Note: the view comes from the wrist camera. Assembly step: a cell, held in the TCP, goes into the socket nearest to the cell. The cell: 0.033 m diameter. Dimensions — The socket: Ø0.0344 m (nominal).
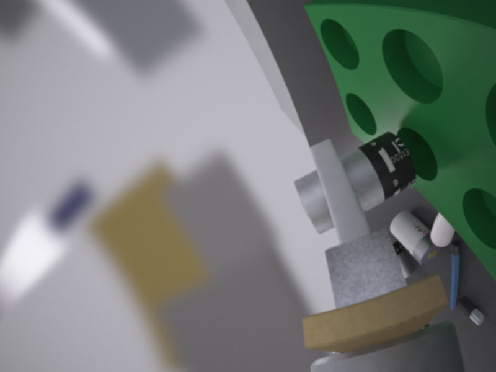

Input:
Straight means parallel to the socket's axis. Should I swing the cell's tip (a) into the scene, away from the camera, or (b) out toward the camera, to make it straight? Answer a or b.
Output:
a

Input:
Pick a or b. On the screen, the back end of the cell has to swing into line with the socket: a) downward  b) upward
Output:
a

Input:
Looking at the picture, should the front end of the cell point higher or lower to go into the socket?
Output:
higher

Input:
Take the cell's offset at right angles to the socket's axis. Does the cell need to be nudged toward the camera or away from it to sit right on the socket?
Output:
Toward it

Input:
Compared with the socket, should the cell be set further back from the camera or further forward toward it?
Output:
Further forward

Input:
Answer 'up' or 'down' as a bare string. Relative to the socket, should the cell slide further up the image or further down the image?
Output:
down

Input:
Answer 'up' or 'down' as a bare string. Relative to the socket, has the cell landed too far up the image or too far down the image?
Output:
up
